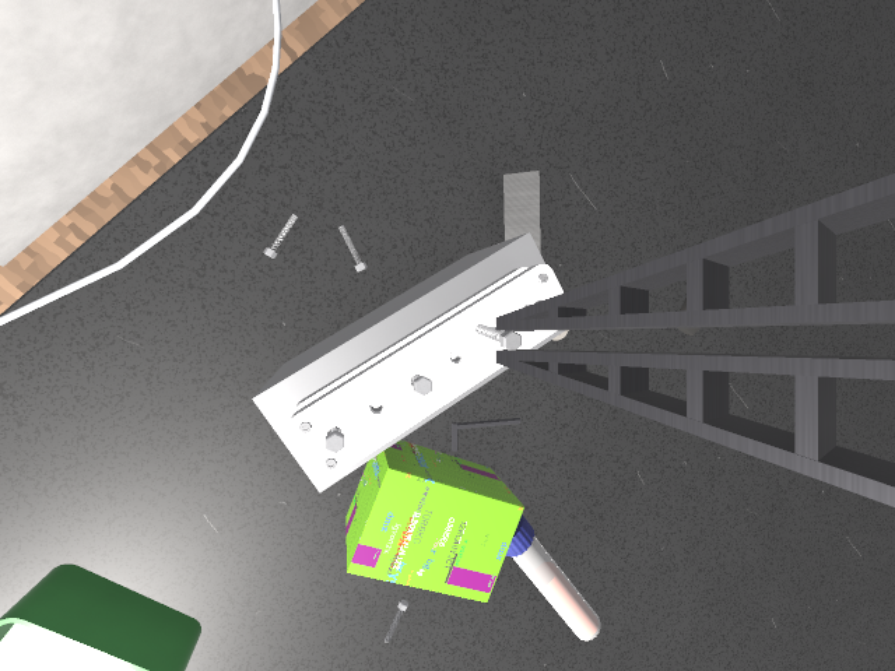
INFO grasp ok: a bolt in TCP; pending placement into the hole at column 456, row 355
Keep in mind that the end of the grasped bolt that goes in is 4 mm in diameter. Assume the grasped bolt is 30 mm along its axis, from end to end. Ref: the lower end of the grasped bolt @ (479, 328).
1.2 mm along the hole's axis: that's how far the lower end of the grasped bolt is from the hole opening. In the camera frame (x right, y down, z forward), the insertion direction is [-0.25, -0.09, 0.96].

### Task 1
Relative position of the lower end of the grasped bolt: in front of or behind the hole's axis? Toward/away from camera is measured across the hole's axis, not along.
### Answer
Behind
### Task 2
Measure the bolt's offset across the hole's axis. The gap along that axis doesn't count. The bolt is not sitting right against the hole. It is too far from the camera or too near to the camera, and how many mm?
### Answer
Too far from the camera, by 5.1 mm.
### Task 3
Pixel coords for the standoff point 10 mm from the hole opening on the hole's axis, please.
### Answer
(464, 359)
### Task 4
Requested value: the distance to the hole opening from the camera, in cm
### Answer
16.4 cm
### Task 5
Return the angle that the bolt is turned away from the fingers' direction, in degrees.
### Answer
24°
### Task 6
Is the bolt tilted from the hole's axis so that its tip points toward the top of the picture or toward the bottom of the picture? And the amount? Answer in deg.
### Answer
Up, 3°
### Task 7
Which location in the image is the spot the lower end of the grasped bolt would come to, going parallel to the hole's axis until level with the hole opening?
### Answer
(478, 328)
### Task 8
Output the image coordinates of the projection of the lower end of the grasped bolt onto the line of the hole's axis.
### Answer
(457, 356)
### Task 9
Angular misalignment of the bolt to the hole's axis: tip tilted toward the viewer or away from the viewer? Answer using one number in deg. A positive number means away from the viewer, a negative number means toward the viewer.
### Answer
-4
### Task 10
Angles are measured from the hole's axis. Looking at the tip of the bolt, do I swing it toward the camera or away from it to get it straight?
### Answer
Away
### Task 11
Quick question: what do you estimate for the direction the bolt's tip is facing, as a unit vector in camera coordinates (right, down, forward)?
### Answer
[-0.30, -0.17, 0.94]
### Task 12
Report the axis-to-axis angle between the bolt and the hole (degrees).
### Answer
5°
